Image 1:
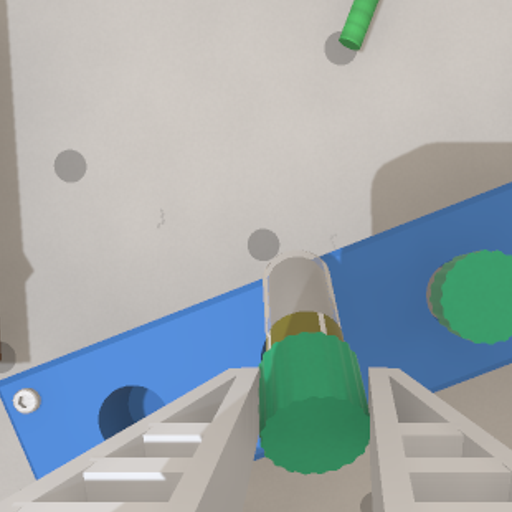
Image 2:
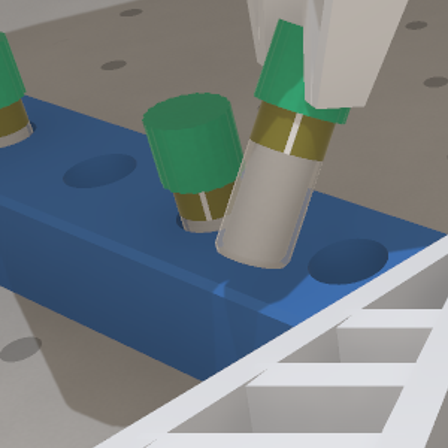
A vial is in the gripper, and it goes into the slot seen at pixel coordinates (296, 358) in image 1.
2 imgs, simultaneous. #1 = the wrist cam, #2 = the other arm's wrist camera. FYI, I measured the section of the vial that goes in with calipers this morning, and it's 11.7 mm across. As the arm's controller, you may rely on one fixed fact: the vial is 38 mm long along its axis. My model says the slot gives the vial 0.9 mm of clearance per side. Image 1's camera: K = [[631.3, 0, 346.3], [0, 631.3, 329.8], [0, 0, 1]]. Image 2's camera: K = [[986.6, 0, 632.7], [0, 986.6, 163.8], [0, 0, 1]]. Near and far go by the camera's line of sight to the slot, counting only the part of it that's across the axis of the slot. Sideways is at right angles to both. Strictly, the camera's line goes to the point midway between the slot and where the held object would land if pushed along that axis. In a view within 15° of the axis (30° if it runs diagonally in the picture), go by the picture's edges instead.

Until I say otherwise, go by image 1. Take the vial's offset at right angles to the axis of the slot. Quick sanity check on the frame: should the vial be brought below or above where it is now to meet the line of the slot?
Below
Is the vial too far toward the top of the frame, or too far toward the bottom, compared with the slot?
Too far toward the top
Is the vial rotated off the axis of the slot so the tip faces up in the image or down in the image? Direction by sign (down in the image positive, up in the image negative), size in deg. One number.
-33
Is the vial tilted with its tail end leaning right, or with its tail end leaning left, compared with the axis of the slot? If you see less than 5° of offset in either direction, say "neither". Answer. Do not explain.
right
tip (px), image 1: [296, 276]
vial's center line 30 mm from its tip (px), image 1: [311, 395]
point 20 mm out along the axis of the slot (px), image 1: [286, 373]
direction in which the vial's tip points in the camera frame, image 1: [-0.13, -0.61, 0.78]
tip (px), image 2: [250, 257]
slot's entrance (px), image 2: [348, 260]
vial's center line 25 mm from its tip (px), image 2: [299, 109]
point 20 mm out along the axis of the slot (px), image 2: [328, 160]
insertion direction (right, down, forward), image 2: [0.02, 0.86, 0.50]
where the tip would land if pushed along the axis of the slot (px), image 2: [260, 295]
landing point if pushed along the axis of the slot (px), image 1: [299, 276]
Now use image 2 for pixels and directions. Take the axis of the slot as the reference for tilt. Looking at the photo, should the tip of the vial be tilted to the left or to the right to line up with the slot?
To the right.
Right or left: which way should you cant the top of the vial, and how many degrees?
Left, 29 degrees
